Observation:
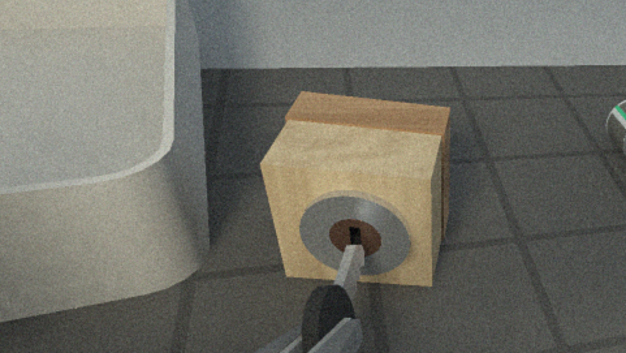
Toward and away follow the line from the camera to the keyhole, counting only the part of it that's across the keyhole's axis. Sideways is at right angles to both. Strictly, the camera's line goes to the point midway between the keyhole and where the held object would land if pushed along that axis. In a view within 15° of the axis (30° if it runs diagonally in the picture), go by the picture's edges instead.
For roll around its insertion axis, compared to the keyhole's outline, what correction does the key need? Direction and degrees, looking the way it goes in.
Clockwise 12.0°
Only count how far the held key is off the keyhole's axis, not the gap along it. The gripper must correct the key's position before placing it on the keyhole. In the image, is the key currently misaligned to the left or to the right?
To the right
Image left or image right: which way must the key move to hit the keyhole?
Image left
